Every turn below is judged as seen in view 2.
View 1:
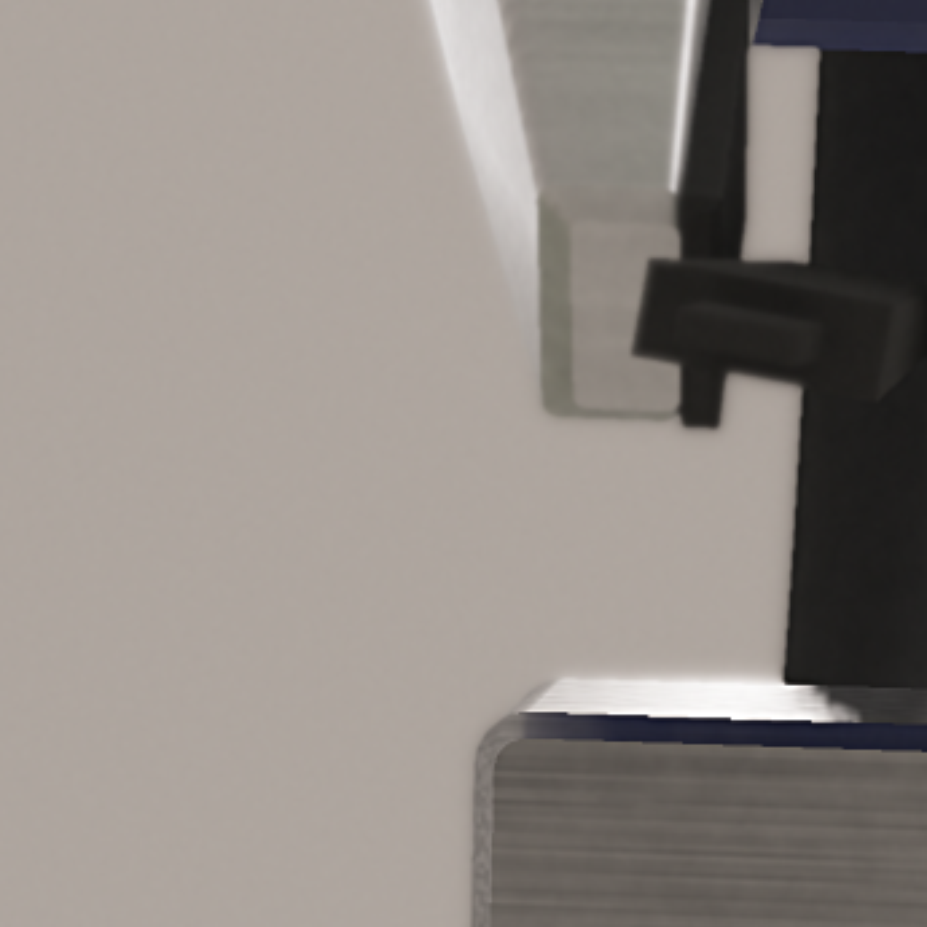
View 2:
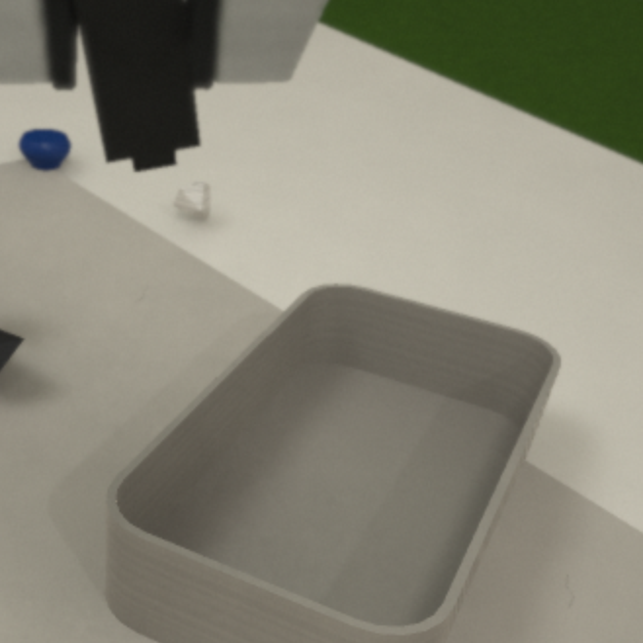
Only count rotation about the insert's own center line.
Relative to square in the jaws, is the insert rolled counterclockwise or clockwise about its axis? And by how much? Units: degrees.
Counterclockwise, 8 degrees
